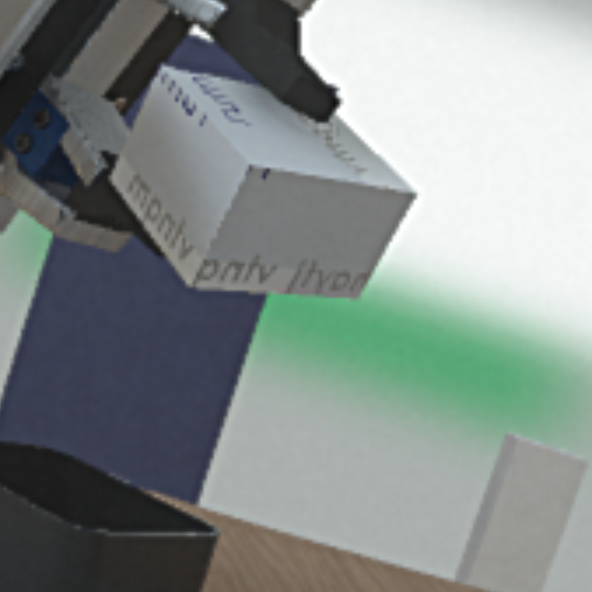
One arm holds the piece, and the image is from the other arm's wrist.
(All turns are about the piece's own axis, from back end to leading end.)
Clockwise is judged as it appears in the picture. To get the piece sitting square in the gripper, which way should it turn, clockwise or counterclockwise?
clockwise

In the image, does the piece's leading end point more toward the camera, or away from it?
toward

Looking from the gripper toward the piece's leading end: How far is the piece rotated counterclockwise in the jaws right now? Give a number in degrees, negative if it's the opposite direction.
-16

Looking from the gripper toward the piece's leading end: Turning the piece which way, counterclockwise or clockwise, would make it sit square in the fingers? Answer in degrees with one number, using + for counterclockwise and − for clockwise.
16
